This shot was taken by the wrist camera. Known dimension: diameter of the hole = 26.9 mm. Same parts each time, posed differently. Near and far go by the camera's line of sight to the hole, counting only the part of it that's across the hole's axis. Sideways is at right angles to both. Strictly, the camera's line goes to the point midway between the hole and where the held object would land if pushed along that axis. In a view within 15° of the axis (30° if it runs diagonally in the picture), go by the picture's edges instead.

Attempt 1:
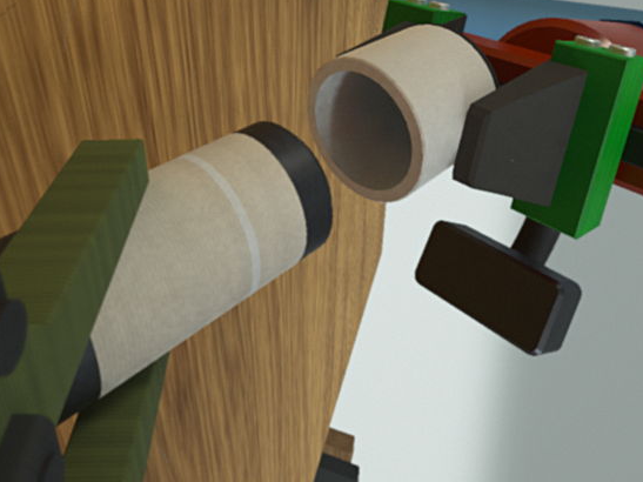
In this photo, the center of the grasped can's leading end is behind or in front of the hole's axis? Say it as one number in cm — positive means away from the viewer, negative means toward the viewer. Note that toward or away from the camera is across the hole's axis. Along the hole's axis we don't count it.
-0.3
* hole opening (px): [360, 131]
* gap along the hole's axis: 2.3 cm

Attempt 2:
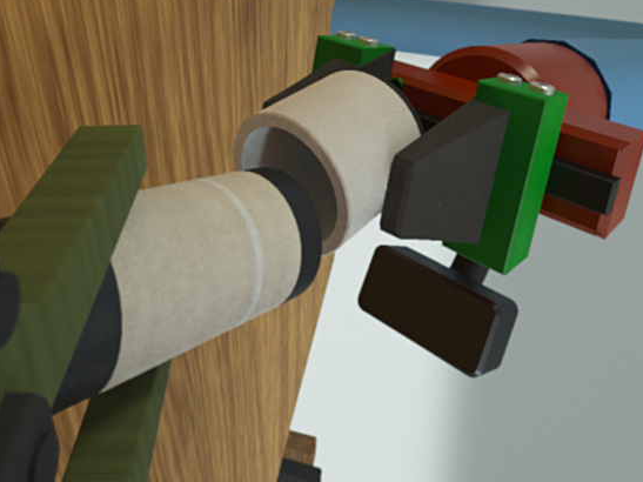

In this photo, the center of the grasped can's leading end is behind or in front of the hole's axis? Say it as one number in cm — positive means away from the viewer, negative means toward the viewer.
-0.2
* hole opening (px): [286, 186]
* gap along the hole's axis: 1.0 cm

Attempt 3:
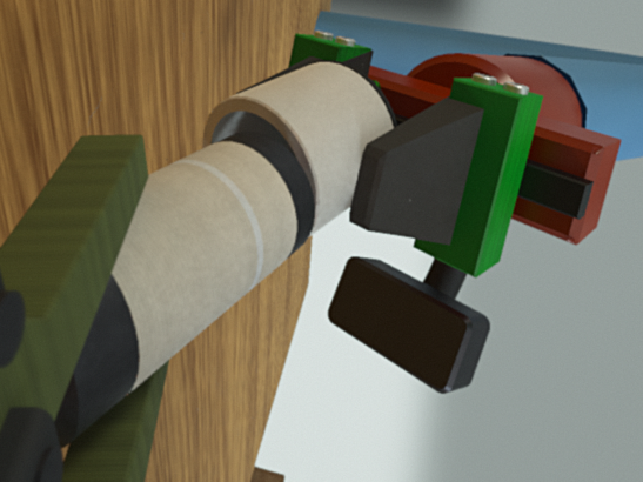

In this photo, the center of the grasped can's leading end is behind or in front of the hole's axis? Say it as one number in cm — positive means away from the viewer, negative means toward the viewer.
-0.4
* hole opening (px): [255, 173]
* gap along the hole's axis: 0.3 cm

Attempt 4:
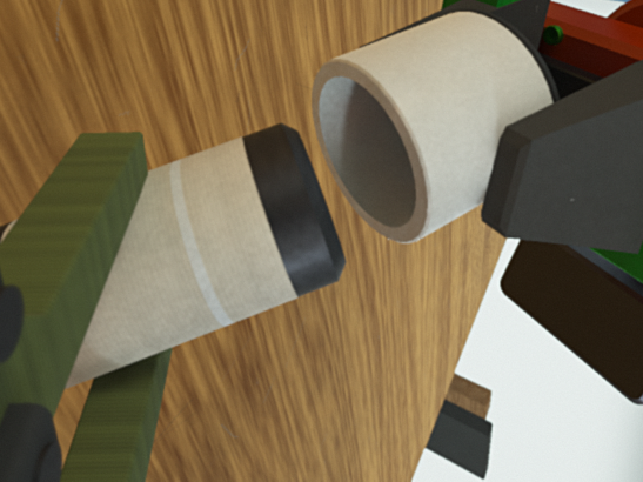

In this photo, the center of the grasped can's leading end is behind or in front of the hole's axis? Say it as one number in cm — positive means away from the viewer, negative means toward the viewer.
-0.4
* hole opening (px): [362, 152]
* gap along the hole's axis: 1.2 cm

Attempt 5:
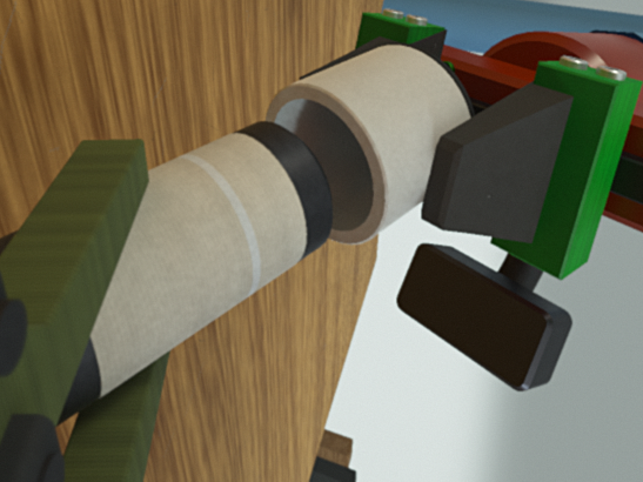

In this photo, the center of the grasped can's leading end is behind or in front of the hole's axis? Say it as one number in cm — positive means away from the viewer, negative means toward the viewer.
0.0
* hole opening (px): [319, 165]
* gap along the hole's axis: 0.7 cm

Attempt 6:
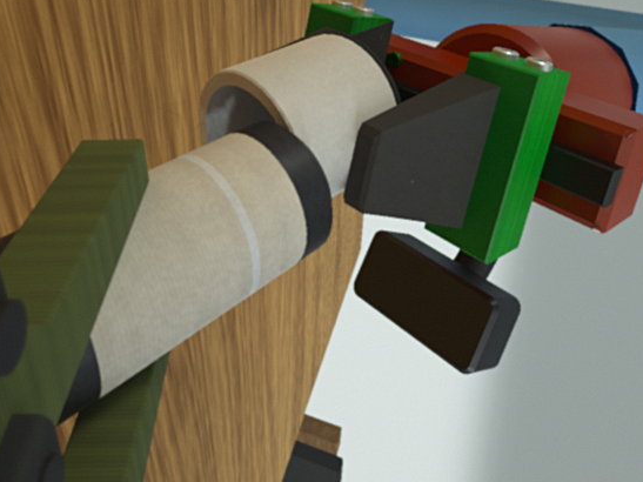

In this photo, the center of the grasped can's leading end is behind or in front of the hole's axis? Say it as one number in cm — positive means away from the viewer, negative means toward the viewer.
-0.9
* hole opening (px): [246, 150]
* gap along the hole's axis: 0.0 cm
